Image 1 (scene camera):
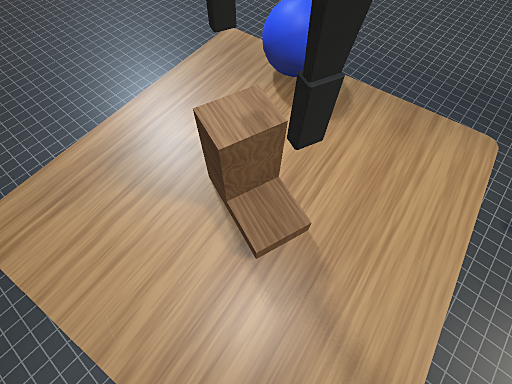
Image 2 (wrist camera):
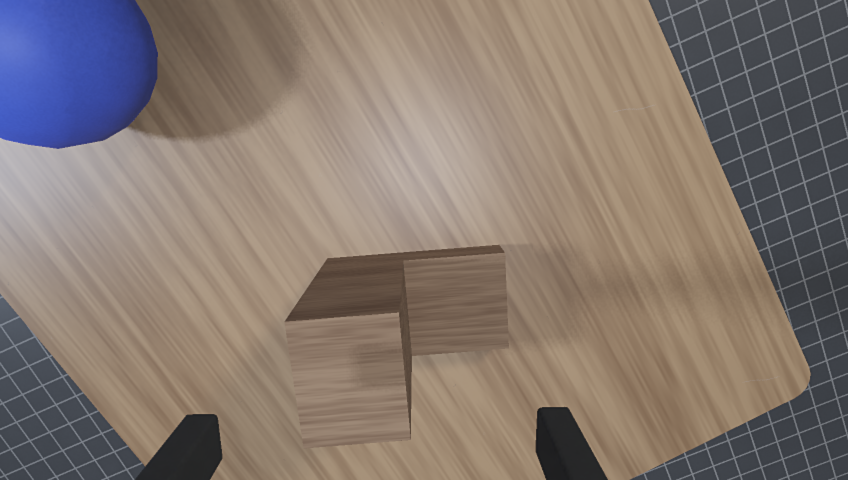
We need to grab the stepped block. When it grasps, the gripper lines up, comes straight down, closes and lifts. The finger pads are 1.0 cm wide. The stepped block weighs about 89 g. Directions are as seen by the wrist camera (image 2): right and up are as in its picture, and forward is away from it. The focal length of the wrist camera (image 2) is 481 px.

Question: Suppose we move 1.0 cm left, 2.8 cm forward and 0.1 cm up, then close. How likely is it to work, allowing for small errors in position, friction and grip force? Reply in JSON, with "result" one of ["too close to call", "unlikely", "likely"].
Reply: {"result": "unlikely"}

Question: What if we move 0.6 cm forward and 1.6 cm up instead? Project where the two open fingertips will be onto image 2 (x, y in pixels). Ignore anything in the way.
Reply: (230, 366) and (530, 360)
